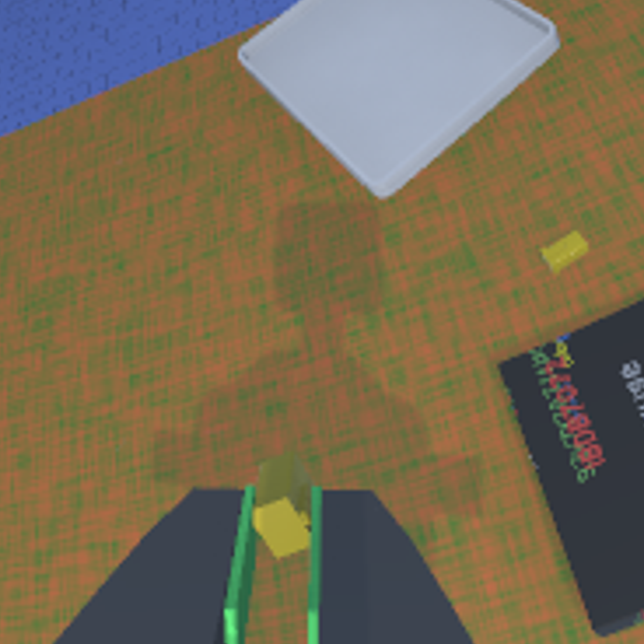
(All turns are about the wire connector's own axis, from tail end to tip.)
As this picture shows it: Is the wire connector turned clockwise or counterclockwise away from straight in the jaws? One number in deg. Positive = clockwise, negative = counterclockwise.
-27.2
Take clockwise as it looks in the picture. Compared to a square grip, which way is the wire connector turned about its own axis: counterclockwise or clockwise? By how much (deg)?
Counterclockwise, 27.2°
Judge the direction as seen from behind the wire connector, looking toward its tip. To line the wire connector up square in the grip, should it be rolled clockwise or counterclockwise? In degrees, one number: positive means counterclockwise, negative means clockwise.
-27.2
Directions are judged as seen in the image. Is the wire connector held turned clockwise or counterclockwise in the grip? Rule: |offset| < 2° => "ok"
Counterclockwise
